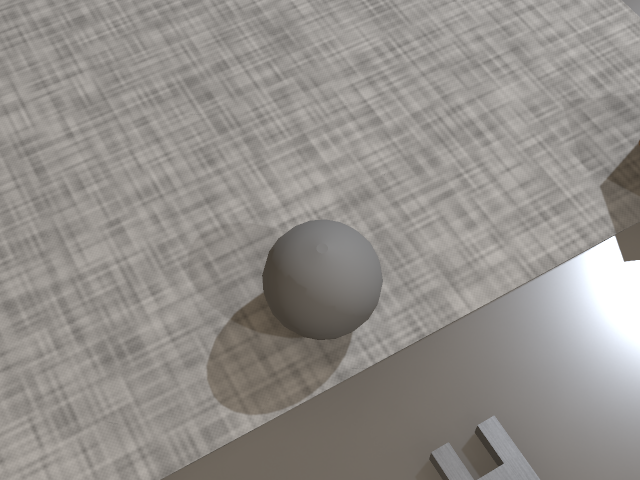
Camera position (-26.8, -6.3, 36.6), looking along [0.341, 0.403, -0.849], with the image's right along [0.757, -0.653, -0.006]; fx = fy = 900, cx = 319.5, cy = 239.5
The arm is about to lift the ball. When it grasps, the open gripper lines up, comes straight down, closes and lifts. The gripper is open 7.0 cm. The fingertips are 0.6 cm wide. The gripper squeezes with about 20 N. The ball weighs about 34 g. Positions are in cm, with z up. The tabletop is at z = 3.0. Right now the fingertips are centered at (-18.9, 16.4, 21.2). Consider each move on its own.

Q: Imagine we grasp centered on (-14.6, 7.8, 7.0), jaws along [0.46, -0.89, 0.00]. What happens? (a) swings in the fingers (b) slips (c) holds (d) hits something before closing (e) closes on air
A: b

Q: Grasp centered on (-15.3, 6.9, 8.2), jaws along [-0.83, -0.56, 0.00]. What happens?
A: The fingers miss it, and close on air.

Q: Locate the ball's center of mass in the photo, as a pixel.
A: (322, 279)

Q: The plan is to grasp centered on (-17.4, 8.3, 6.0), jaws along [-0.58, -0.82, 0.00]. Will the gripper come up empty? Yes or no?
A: Yes

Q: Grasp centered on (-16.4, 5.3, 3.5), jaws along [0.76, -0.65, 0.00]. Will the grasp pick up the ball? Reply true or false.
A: false
